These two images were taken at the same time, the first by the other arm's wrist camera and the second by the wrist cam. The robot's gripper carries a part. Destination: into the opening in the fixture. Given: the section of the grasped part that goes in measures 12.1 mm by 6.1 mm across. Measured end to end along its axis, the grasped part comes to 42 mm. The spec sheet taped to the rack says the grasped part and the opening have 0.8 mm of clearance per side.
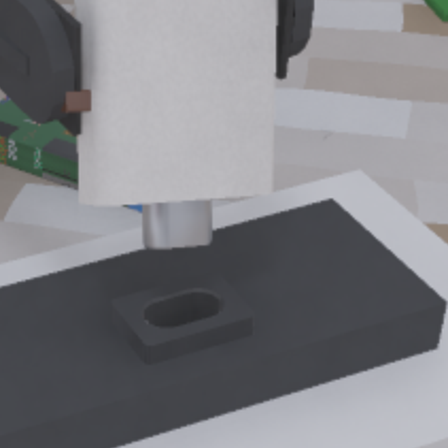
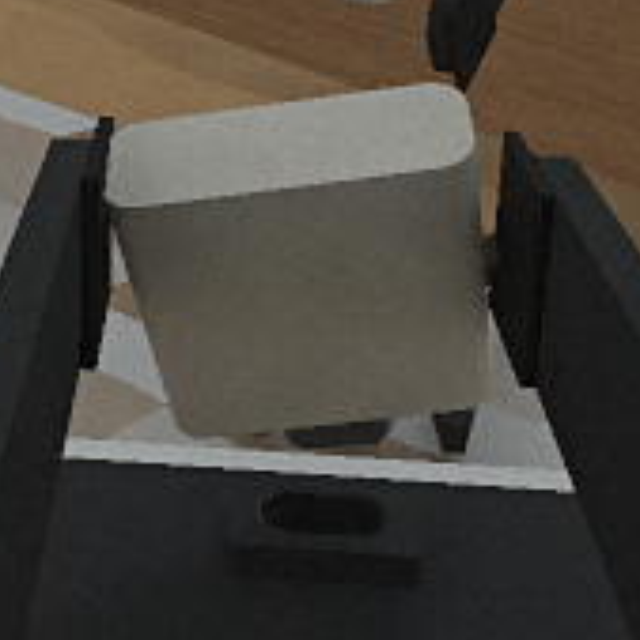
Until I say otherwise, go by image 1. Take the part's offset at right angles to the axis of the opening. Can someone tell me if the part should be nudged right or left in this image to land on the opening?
It should be nudged right.

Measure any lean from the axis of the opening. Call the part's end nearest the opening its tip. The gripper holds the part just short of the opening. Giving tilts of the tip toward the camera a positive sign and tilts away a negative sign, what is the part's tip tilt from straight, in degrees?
+26°

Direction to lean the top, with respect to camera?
Toward the camera.

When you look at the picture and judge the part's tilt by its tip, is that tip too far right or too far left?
The tip is too far right.

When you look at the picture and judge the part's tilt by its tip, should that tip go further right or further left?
The tip should go further left.
